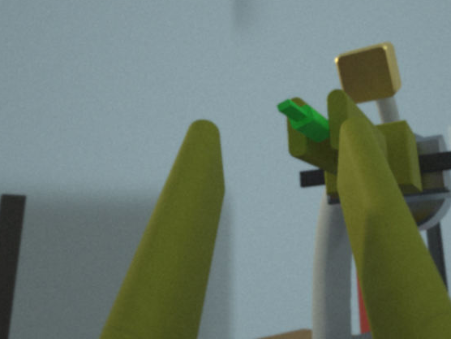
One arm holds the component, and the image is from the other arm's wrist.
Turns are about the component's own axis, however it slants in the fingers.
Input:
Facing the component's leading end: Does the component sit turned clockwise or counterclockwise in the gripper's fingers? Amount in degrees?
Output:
counterclockwise, 17°
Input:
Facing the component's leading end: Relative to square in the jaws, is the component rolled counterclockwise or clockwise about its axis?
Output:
counterclockwise
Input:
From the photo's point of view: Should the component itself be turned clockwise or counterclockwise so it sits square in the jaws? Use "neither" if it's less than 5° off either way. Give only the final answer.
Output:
clockwise
